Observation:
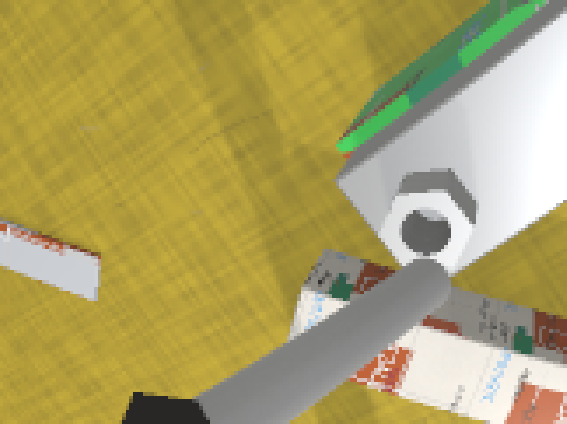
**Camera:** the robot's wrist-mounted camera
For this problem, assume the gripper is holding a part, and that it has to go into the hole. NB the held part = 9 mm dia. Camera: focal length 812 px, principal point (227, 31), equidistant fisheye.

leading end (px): (427, 282)
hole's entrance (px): (426, 231)
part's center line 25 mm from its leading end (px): (349, 339)
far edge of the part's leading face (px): (420, 304)
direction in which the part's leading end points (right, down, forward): [0.64, -0.08, 0.76]
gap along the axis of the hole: 18.8 mm
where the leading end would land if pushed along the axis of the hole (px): (439, 238)
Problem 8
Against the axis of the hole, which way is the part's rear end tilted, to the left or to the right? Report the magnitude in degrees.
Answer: 20° left
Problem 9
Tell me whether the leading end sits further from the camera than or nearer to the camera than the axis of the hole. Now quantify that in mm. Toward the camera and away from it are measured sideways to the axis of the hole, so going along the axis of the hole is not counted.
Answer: 0.7 mm further
